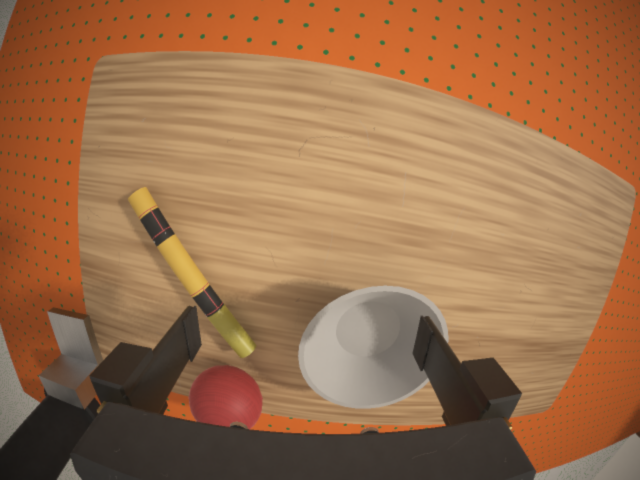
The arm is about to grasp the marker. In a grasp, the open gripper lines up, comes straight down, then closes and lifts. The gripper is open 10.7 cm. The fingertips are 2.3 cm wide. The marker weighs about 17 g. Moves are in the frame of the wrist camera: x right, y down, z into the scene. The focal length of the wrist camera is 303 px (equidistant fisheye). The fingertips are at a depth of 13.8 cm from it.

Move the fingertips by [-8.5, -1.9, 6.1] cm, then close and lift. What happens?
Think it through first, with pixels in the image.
Open fingertips: [129, 271] and [264, 282]
Their height above the table: 0.7 cm
Way in: clear.
The fingers overlap it by 0.9 cm from their tips.
Width at the pads: 2.7 cm
Once gripped, the pads press on it head-on.
Weight: about 17 g
Center of mass: [190, 277], 0.1 cm horizontally from the middle of where it's gripped
The pads can hold that.
Answer: It's held firmly, and lifts cleanly.
